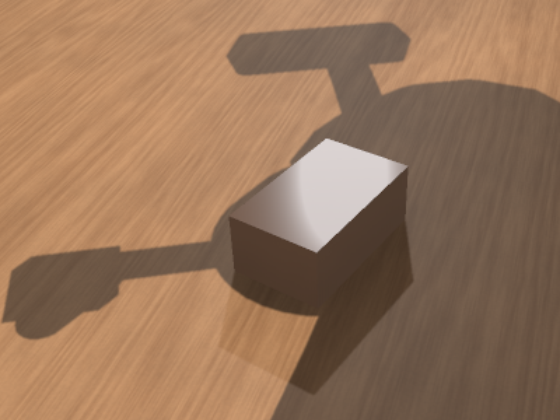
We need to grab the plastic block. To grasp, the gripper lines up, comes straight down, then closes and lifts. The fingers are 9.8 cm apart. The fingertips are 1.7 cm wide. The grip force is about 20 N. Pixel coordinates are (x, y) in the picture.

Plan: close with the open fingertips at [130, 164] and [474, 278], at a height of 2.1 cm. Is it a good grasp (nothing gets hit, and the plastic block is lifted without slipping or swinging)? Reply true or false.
false
